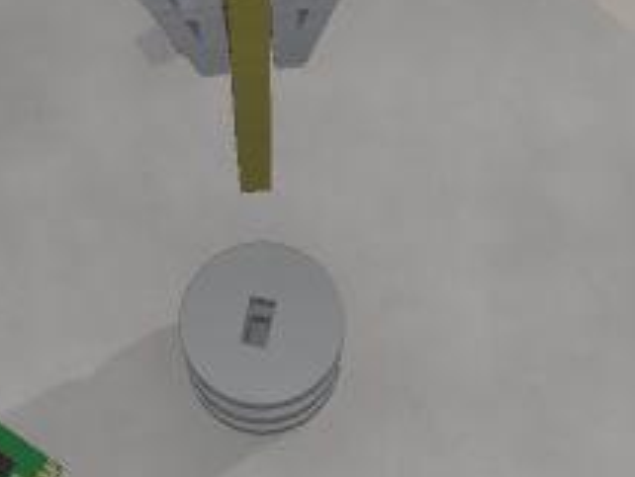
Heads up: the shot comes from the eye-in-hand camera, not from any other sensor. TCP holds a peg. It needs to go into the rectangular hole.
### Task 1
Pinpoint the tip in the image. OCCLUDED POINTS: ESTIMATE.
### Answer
(253, 164)

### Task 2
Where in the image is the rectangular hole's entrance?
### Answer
(257, 321)

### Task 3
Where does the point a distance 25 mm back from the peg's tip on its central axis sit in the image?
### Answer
(250, 101)

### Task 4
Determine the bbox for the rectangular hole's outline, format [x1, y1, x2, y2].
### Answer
[240, 296, 274, 347]

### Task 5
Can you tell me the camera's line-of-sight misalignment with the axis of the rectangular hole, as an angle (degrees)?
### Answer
16

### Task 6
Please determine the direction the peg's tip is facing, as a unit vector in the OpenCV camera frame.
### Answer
[0.02, 0.47, 0.88]

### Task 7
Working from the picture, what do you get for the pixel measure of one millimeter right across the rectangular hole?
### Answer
4.4

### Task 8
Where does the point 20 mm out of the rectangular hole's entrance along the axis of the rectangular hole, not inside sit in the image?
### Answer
(256, 294)

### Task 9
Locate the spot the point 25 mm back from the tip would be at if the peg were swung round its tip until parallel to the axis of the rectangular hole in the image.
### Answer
(250, 101)

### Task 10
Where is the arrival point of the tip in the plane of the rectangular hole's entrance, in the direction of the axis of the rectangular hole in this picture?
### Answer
(259, 313)

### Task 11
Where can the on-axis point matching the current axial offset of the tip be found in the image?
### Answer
(250, 174)

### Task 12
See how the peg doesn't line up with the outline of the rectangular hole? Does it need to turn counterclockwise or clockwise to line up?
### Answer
clockwise

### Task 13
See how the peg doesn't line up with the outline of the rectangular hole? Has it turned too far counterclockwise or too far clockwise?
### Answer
counterclockwise

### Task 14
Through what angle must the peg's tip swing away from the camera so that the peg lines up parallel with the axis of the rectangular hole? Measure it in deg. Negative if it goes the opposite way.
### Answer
0

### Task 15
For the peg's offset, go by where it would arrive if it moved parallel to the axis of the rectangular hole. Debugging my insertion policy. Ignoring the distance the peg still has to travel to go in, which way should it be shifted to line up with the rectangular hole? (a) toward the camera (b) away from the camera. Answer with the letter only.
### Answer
a

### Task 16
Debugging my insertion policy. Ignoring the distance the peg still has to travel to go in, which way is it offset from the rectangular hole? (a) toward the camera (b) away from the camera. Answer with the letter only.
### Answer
b

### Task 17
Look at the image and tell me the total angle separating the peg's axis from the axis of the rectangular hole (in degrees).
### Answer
0
